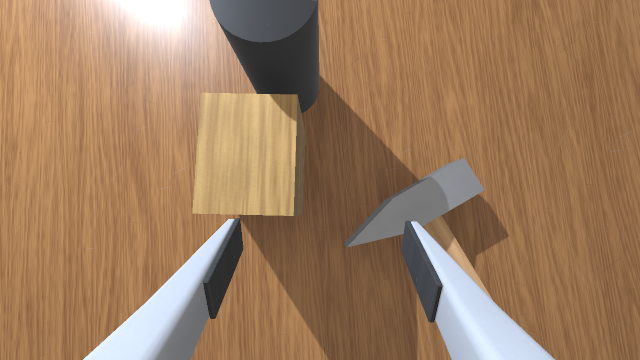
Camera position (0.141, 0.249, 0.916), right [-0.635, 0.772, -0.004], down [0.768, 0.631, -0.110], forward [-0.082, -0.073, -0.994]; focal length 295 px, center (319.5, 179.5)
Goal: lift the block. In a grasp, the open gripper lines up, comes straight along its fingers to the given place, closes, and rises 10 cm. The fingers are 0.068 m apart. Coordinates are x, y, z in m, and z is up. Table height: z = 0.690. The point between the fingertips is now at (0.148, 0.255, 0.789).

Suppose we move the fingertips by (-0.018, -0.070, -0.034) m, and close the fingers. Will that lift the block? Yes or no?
Yes

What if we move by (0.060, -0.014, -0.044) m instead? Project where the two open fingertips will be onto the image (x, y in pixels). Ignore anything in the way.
(174, 296) and (296, 297)

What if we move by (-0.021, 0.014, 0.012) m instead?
(296, 217) and (473, 219)
